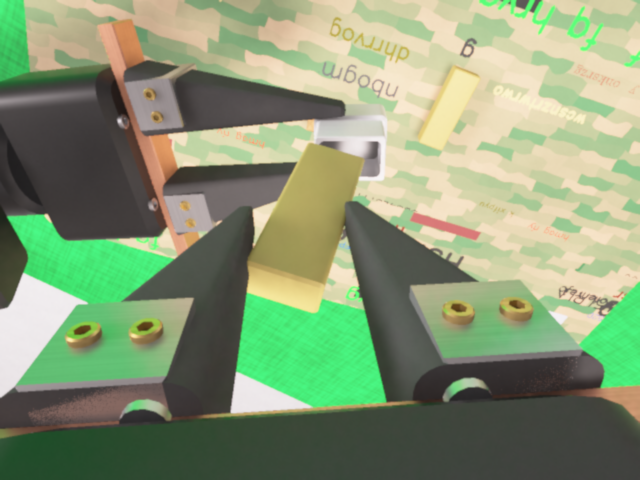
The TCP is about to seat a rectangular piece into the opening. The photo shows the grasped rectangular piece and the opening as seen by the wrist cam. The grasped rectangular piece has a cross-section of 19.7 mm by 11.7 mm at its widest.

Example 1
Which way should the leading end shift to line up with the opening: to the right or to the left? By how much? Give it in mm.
right, 5.5 mm

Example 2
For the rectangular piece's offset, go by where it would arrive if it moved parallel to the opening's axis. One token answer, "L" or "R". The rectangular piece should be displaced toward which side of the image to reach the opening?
R

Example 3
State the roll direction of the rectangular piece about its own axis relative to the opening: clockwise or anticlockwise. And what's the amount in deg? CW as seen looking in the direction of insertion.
clockwise, 13.3 deg

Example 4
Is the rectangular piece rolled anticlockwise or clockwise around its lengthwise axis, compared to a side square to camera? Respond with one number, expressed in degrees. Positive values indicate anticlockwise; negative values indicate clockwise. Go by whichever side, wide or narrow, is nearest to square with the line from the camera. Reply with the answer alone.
7.4

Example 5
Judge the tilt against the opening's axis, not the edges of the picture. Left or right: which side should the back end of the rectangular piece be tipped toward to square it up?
Right

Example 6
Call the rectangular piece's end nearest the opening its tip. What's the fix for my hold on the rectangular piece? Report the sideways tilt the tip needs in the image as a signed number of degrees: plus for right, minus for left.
-10.2°

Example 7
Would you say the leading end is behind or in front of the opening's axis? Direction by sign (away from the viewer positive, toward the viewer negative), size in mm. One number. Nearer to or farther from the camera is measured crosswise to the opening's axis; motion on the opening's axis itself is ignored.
0.2

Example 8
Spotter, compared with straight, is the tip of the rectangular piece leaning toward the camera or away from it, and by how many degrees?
Toward the camera, 9.9°

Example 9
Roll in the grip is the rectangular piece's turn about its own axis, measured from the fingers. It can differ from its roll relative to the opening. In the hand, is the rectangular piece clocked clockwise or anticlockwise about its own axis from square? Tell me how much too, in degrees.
clockwise, 10.8 deg

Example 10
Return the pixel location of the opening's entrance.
(349, 159)

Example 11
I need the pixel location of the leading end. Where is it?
(333, 163)

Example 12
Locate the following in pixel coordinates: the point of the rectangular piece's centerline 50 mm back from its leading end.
(290, 267)

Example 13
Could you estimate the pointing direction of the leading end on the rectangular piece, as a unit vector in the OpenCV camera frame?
[0.24, -0.66, 0.71]

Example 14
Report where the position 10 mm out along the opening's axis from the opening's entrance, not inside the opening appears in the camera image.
(349, 171)

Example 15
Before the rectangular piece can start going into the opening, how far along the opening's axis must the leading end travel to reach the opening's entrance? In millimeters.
3.3 mm

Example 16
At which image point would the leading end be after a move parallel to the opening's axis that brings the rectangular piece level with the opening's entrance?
(333, 159)
